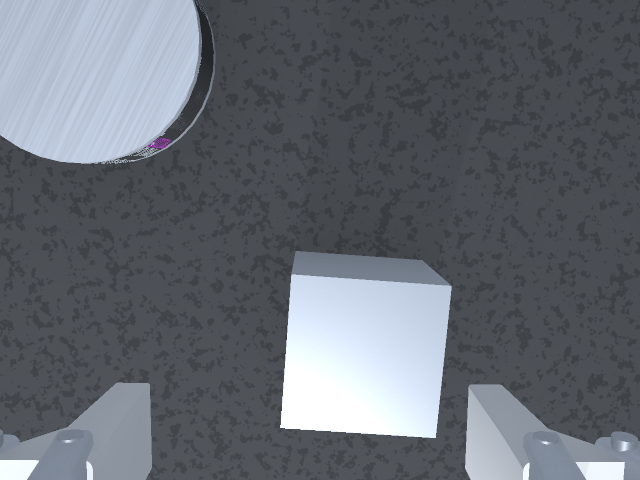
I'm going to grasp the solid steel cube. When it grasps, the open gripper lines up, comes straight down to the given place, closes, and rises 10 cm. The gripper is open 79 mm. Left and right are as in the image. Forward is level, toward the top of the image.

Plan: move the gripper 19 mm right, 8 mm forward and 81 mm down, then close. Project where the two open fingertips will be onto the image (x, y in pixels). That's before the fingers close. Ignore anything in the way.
[256, 314] and [461, 315]

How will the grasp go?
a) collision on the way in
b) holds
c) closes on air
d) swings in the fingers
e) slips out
b

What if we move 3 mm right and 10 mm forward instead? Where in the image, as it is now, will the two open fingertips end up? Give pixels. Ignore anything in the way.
[161, 388] and [480, 390]
